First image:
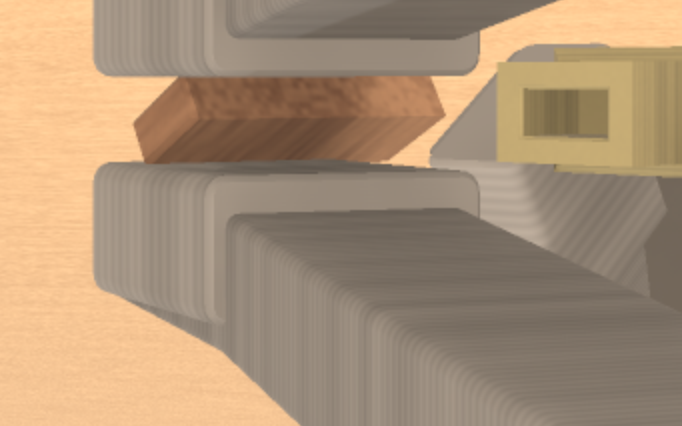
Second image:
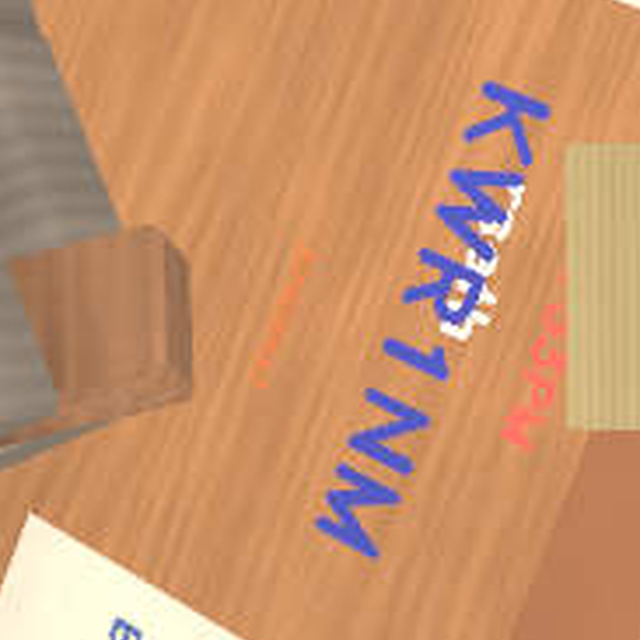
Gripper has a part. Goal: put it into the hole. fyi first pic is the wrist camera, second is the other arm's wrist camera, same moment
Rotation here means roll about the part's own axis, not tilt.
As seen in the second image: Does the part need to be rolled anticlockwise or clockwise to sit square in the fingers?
anticlockwise
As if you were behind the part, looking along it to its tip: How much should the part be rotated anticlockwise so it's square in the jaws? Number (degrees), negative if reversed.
-29
